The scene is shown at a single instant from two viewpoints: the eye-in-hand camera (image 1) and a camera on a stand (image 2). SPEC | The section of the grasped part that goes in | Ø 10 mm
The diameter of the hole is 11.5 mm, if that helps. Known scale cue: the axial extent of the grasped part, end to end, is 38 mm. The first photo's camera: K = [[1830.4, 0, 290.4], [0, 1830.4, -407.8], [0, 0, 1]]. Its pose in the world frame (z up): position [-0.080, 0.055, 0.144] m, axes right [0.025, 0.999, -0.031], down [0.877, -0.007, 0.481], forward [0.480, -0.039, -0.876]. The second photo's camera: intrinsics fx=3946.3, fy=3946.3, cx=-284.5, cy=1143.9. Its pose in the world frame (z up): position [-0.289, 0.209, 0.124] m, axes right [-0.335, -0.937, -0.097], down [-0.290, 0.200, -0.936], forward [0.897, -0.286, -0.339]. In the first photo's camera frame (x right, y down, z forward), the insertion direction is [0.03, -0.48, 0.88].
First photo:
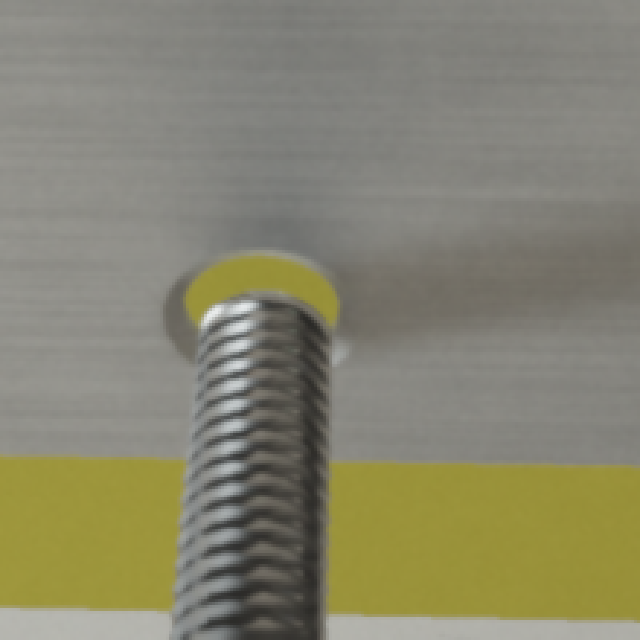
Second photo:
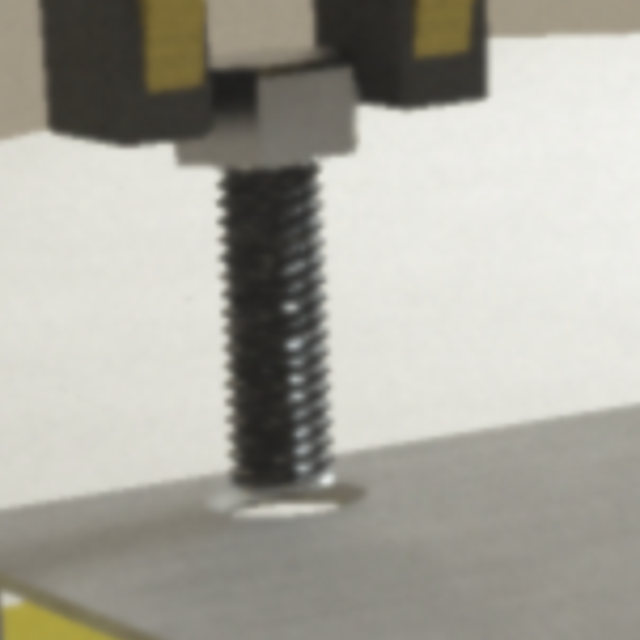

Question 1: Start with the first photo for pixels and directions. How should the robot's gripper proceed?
It's lined up and straight, so guide it straight in.

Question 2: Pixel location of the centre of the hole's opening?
[261, 319]

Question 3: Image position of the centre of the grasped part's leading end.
[265, 333]

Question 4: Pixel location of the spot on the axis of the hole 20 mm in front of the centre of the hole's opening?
[247, 578]

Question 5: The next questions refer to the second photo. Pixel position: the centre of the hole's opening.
[286, 498]

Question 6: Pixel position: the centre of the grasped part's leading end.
[282, 485]

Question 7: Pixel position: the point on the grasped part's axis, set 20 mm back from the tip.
[272, 262]

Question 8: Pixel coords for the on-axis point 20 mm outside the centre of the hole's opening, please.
[275, 275]

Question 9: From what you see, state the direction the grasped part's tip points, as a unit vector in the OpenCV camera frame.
[0.09, 0.94, 0.34]

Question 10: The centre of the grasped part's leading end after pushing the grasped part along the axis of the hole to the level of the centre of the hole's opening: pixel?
[282, 498]

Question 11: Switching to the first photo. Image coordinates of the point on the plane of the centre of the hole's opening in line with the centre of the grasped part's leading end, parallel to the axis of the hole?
[266, 319]
